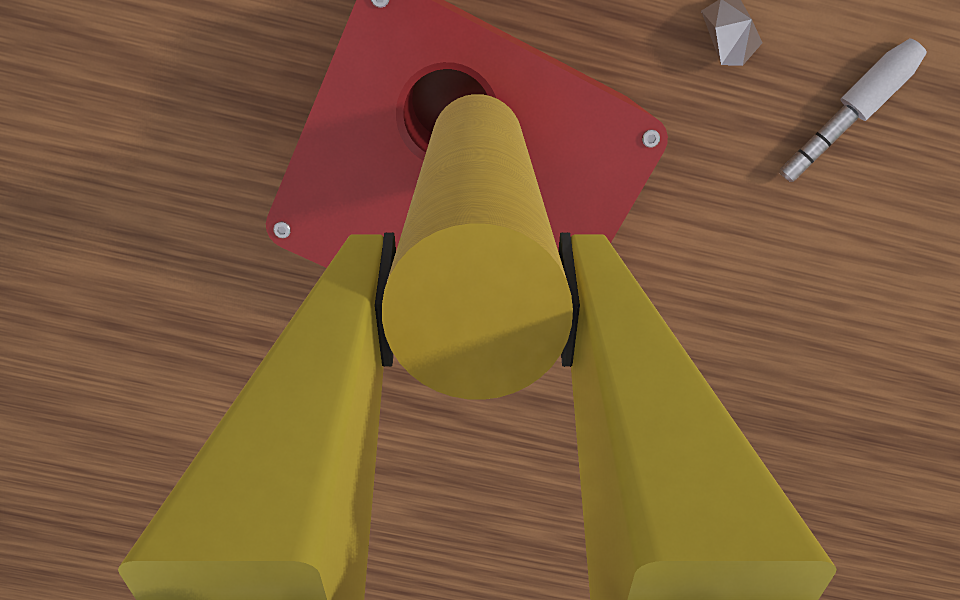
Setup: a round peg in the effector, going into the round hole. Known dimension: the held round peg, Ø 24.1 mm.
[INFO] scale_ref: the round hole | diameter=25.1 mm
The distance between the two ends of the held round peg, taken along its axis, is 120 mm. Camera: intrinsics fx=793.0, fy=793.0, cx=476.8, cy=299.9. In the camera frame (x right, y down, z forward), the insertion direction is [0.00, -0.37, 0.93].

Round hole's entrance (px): (447, 115)
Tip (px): (477, 140)
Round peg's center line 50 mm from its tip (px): (477, 184)
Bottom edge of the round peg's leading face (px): (477, 184)
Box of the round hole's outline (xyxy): [402, 69, 491, 160]
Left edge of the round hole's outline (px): (402, 115)
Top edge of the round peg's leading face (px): (477, 94)
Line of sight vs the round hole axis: 9°
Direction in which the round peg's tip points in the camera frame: [0.00, -0.37, 0.93]
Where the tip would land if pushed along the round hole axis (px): (477, 131)
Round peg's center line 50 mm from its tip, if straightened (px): (477, 184)
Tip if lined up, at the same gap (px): (445, 123)

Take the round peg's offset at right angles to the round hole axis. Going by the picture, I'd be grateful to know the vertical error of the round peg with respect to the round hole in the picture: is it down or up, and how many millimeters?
Down, 4.4 mm

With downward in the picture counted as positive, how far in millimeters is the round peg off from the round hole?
+4.4 mm

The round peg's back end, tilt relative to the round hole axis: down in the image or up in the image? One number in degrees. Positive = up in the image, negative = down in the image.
0

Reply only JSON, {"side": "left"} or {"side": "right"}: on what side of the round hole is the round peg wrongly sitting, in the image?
{"side": "right"}

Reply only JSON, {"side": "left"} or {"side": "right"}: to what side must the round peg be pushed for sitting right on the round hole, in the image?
{"side": "left"}
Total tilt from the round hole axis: 0°
